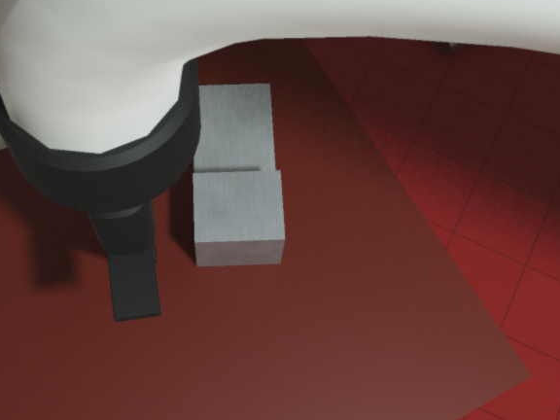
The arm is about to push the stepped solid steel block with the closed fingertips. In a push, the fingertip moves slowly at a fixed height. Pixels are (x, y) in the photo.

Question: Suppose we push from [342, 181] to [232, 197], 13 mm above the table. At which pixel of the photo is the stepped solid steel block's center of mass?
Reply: [236, 195]

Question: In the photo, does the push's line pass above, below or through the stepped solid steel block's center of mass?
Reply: Through it

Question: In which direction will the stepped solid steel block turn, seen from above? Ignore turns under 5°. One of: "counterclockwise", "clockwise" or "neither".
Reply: neither
